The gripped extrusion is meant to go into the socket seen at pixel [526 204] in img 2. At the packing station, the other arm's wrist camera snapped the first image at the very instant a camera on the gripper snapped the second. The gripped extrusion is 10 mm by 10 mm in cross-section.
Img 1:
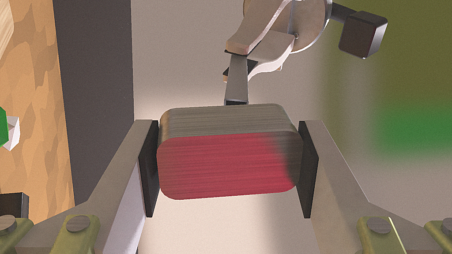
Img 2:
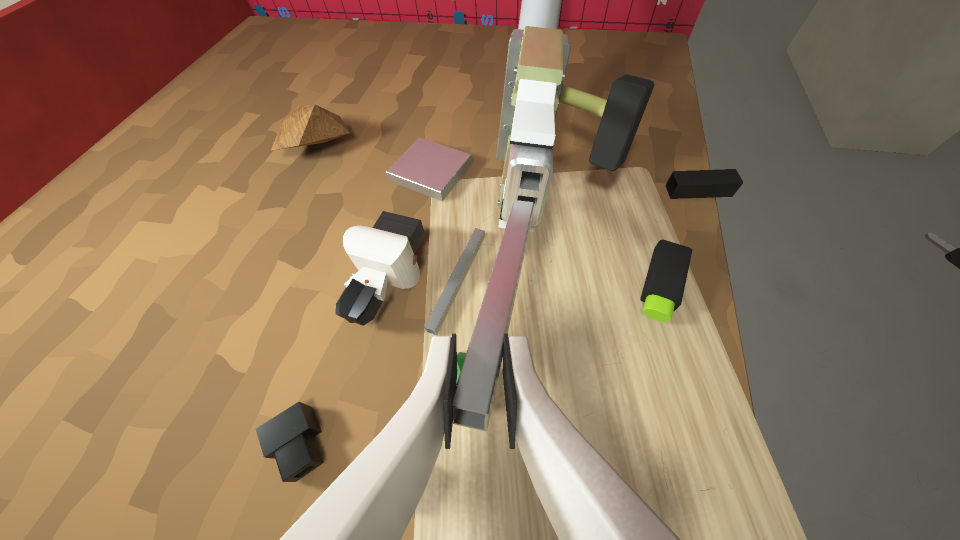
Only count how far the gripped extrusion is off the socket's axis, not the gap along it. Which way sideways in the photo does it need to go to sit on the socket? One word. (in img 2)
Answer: right

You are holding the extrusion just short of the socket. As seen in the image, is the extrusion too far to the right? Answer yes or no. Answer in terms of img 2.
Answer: No

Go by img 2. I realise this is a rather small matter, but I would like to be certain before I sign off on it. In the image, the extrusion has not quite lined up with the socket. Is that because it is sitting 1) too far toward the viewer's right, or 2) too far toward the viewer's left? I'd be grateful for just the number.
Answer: 2

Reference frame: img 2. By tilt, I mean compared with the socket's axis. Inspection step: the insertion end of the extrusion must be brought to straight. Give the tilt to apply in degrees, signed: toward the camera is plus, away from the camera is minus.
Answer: 10°

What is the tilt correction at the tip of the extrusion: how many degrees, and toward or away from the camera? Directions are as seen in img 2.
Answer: 10° toward the camera

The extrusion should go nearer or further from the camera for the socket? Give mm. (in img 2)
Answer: Further, 12 mm.

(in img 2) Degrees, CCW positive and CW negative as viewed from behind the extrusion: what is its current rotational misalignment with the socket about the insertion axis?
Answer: 4°

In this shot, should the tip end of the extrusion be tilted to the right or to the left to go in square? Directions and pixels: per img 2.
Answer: It should be tilted to the left.

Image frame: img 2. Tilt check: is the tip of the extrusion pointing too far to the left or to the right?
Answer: right

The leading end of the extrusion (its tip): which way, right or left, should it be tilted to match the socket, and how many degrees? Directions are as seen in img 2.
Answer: Left, 5°
